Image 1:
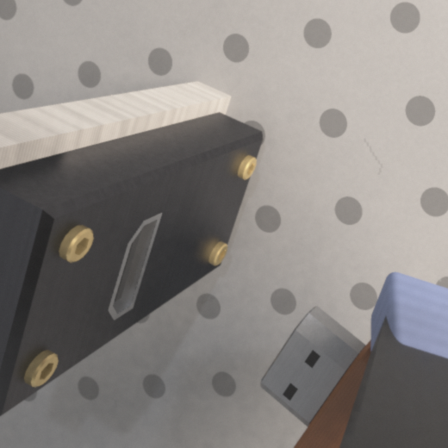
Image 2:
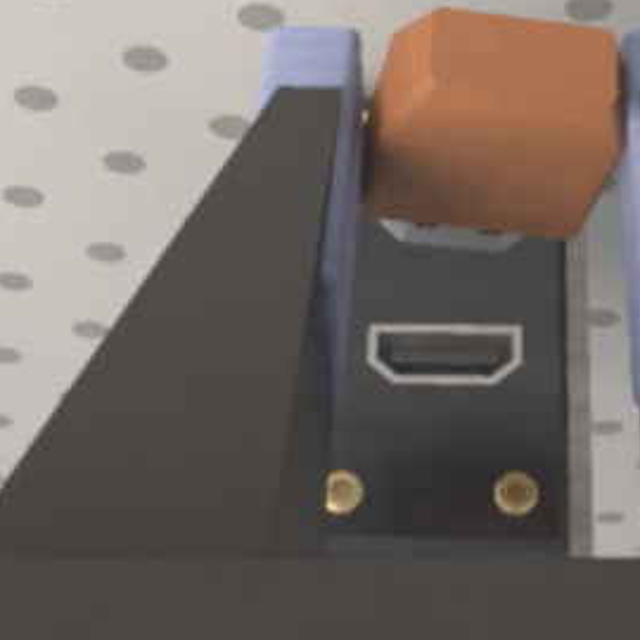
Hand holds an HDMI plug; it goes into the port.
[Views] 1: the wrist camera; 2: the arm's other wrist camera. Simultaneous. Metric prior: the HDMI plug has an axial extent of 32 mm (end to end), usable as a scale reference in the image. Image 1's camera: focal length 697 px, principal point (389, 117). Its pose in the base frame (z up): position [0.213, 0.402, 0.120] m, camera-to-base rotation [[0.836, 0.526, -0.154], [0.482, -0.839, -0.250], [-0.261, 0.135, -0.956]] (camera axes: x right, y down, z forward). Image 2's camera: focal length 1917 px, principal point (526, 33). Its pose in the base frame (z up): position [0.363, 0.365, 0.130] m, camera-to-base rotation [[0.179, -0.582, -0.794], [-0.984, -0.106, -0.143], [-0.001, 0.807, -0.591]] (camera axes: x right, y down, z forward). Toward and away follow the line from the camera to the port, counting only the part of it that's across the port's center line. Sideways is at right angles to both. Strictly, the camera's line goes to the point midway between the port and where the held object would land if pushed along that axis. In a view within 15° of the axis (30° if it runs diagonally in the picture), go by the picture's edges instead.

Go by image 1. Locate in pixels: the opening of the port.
(132, 268)

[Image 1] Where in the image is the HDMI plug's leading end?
(284, 348)

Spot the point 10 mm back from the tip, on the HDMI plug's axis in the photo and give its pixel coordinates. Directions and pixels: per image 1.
(340, 395)

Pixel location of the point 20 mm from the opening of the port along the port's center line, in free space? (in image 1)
(253, 331)

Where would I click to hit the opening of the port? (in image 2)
(444, 354)

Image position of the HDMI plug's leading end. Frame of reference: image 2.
(451, 226)

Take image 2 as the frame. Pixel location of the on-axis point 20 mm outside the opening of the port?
(442, 261)

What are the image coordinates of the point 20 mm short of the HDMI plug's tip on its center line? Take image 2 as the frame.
(494, 126)

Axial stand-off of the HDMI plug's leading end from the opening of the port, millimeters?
25 mm

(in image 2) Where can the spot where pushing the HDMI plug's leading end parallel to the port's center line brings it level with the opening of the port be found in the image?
(453, 344)

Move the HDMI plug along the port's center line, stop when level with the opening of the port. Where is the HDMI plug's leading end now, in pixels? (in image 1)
(136, 271)

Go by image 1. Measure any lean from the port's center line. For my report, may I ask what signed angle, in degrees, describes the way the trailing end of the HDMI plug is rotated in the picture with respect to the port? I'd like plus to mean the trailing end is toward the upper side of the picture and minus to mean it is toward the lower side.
-11.6°

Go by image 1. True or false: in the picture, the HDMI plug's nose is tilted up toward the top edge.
True

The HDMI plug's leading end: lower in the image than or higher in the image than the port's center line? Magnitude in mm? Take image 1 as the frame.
0 mm

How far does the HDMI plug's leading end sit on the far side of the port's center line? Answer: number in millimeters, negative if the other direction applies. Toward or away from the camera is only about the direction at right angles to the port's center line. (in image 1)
1
